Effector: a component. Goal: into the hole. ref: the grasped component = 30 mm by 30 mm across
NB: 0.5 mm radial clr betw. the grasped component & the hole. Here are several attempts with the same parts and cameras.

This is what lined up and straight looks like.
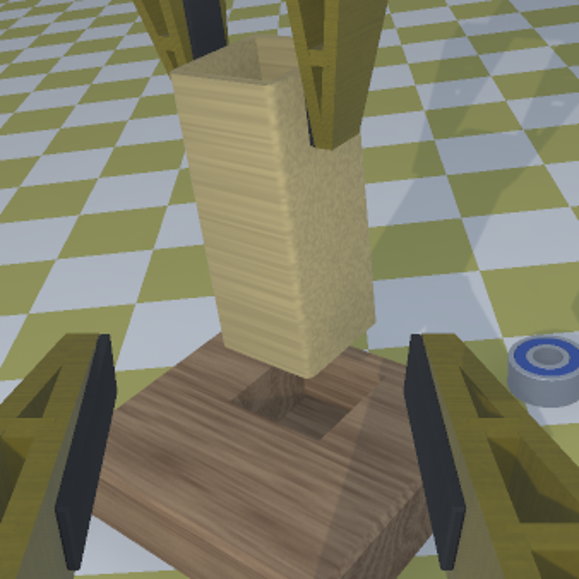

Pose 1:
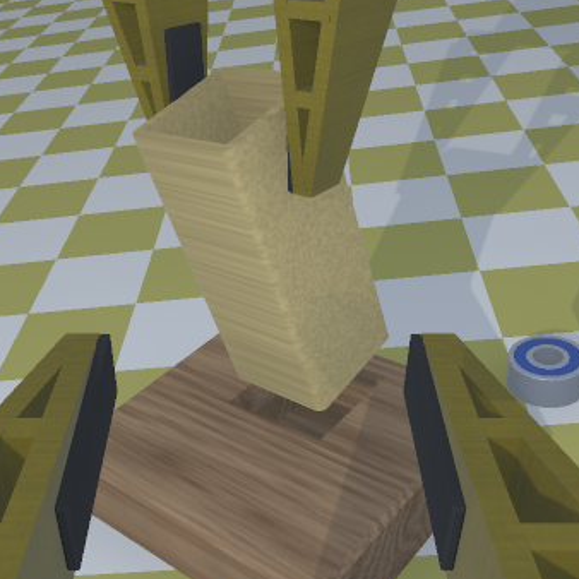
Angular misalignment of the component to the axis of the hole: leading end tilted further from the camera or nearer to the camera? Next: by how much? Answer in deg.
6 deg further

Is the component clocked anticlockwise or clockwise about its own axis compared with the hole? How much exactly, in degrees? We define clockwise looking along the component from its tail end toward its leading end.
2 deg clockwise

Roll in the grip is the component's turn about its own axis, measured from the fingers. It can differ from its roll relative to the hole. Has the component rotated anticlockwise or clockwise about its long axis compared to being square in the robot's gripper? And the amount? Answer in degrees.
3 deg clockwise

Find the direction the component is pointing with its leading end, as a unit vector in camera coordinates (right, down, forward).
[0.29, 0.75, 0.60]

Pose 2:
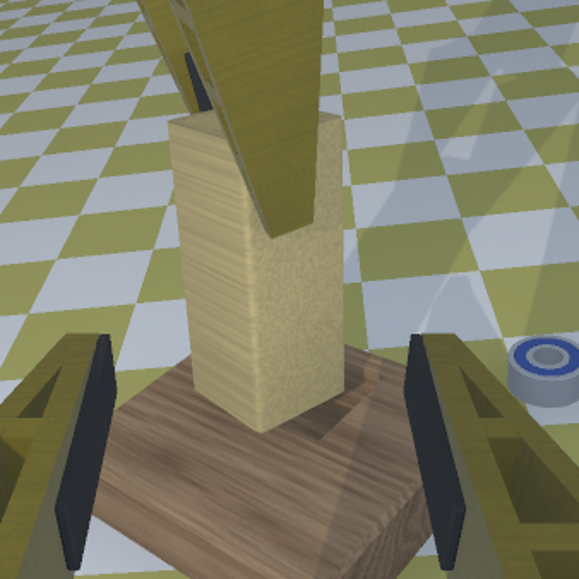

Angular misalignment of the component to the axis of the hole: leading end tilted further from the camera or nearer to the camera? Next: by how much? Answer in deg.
5 deg nearer

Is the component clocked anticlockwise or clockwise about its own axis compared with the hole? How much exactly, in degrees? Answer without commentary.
10 deg clockwise

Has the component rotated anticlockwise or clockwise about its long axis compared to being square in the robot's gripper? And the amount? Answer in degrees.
20 deg anticlockwise

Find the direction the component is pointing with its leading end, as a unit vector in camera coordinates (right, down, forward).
[0.05, 0.90, 0.44]

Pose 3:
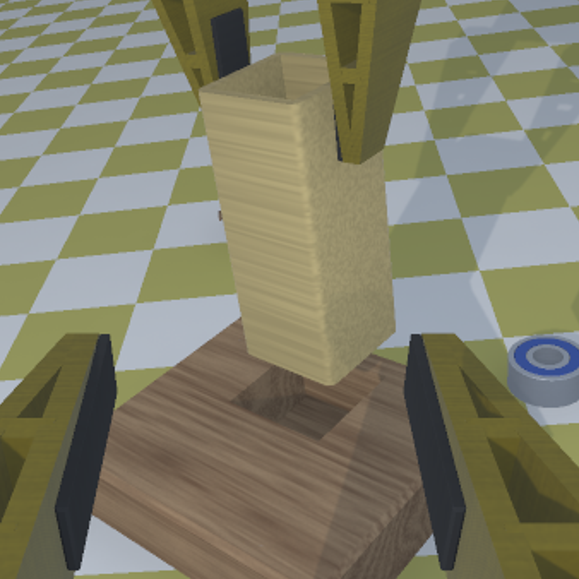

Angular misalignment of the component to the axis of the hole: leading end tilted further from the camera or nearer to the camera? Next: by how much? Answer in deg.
0 deg

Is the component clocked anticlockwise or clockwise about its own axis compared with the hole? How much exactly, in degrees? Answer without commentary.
1 deg clockwise

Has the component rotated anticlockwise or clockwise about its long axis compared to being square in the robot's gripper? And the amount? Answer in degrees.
3 deg clockwise

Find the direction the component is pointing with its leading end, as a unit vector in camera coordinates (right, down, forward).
[0.15, 0.84, 0.52]

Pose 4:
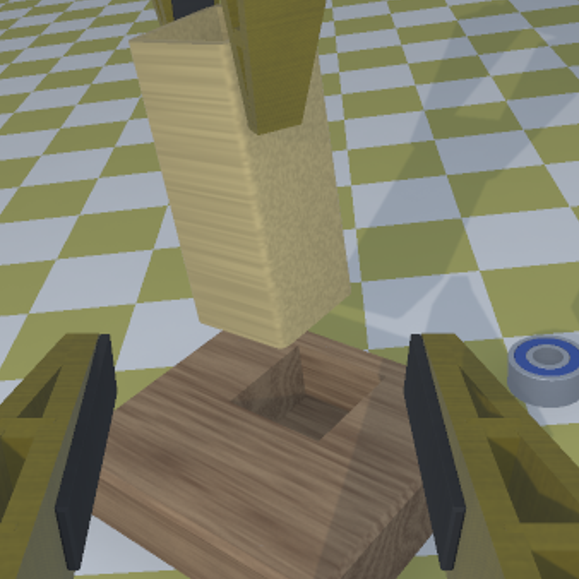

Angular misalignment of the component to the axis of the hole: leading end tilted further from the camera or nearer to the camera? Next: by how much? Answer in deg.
1 deg nearer

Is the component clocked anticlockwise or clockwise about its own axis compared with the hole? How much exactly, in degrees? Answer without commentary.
1 deg anticlockwise

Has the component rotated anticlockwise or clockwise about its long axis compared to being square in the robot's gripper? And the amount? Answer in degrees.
26 deg anticlockwise

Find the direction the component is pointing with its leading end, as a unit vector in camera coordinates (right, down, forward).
[0.17, 0.84, 0.51]

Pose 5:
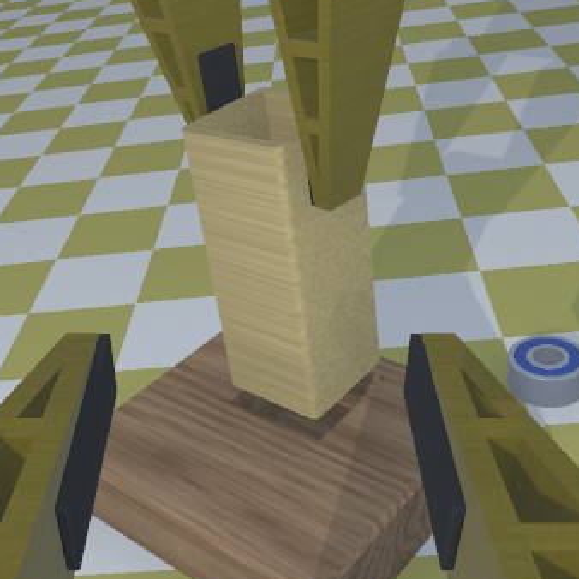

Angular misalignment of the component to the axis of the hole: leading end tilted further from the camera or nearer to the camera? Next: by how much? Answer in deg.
0 deg

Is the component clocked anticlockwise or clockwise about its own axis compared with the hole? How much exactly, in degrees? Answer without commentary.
0 deg

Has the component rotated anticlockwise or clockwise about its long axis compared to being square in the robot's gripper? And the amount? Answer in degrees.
8 deg anticlockwise

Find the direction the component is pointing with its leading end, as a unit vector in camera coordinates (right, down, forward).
[0.14, 0.84, 0.53]

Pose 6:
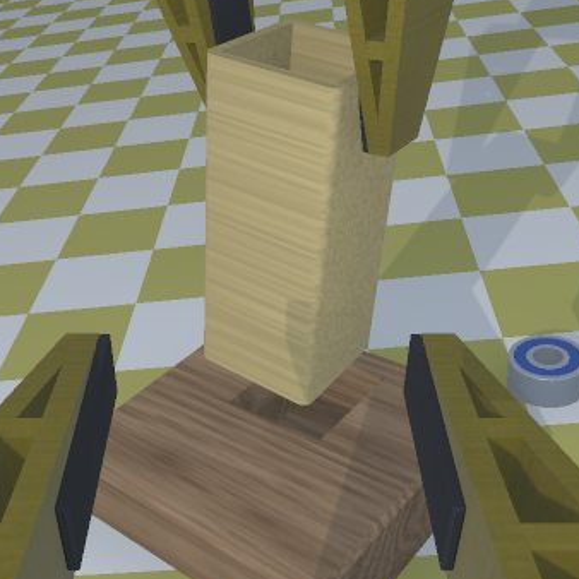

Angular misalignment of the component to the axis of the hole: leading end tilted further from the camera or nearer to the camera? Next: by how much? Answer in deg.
3 deg further

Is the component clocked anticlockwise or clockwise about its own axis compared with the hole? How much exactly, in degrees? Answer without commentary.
5 deg anticlockwise

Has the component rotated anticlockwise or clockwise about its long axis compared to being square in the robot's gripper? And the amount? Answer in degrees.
6 deg anticlockwise

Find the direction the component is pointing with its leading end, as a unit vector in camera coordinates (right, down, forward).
[-0.05, 0.82, 0.57]

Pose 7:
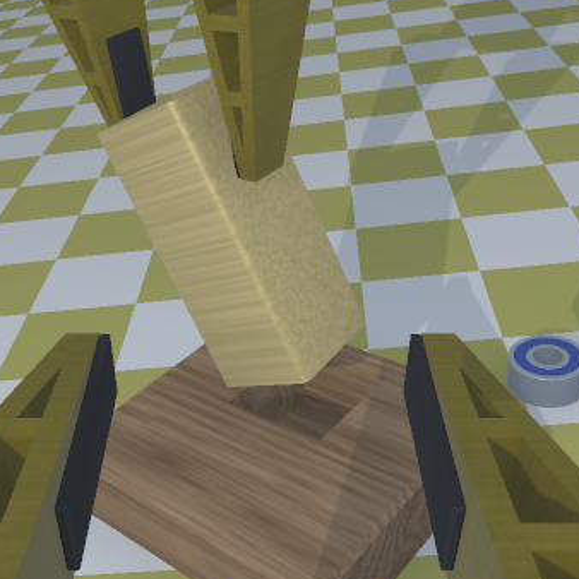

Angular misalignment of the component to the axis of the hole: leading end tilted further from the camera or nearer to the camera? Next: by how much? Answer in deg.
13 deg nearer

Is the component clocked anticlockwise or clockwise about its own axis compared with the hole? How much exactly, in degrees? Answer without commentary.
5 deg anticlockwise

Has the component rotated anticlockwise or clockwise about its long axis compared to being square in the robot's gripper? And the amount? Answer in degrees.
5 deg anticlockwise

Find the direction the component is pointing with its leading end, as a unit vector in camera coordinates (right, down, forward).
[0.42, 0.86, 0.29]
